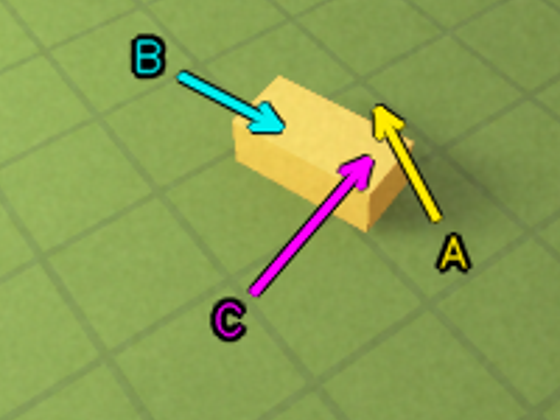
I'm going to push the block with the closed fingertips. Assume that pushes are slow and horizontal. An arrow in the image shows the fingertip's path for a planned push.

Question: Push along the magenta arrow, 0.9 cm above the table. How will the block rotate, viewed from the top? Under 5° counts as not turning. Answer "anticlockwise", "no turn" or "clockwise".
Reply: anticlockwise
